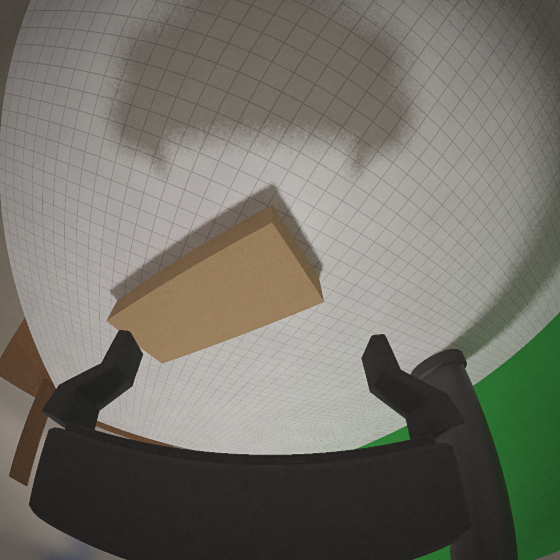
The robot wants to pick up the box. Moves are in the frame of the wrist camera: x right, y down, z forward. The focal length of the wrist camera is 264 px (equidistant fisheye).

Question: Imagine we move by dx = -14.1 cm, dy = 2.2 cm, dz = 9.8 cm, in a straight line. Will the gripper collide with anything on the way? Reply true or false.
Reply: false
